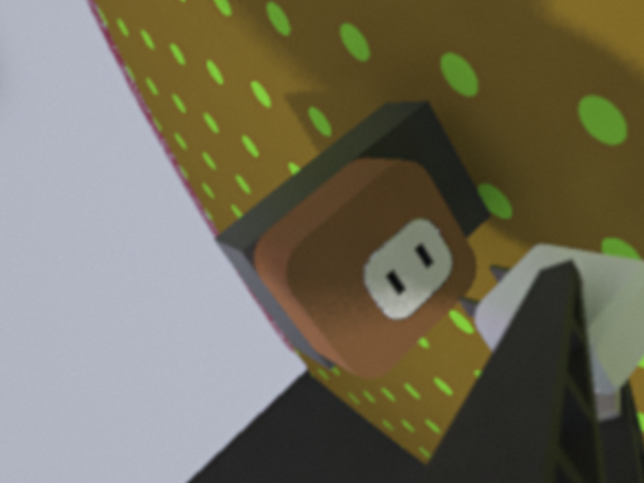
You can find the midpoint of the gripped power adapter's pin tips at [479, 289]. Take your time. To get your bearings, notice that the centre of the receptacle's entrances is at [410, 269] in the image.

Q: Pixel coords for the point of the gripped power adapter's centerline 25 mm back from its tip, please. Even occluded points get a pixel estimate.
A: [543, 306]
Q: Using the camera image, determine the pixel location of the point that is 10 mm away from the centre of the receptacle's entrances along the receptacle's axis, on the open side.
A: [428, 274]
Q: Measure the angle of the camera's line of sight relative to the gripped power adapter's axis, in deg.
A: 39.6
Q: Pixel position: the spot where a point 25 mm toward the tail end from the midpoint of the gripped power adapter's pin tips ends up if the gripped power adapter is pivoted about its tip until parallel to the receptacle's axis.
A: [543, 306]
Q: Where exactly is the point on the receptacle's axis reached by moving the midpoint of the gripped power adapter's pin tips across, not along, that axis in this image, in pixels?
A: [480, 288]
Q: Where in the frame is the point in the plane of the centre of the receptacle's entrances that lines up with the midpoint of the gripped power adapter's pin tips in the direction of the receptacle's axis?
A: [409, 269]
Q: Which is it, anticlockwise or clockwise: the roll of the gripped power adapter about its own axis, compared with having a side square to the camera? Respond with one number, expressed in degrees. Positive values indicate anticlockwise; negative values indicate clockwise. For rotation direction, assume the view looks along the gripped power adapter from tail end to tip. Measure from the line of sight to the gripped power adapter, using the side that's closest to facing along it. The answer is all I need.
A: -35.9
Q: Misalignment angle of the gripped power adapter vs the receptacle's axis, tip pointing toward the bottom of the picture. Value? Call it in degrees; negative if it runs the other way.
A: 0.0
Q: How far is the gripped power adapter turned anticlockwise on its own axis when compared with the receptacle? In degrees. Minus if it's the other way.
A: 0.0
